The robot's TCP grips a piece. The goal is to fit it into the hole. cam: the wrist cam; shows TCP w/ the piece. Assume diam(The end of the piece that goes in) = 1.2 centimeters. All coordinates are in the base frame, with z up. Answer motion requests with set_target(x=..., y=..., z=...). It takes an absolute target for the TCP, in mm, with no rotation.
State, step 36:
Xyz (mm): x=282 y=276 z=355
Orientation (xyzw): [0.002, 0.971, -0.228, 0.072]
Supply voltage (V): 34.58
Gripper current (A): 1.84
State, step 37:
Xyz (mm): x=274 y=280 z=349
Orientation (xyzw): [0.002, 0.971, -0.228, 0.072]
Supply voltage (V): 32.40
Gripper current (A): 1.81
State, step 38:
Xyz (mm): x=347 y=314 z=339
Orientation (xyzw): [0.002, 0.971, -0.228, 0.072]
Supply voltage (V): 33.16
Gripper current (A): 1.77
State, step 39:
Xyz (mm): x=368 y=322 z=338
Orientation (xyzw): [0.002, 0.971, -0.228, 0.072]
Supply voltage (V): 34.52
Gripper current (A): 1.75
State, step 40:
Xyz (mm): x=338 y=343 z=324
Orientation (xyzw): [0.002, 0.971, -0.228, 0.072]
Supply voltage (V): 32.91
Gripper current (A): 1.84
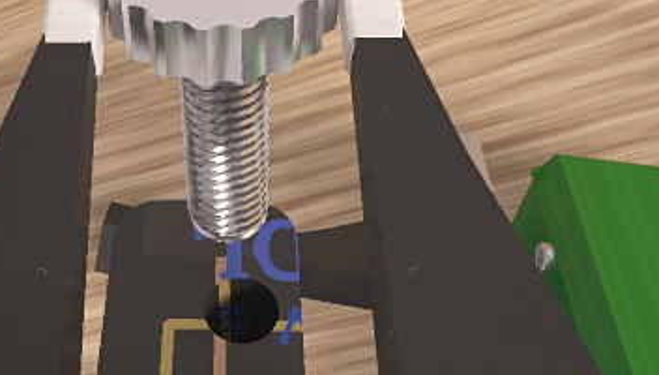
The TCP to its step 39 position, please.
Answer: set_target(x=368, y=322, z=338)
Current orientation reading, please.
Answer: [0.002, 0.971, -0.228, 0.072]
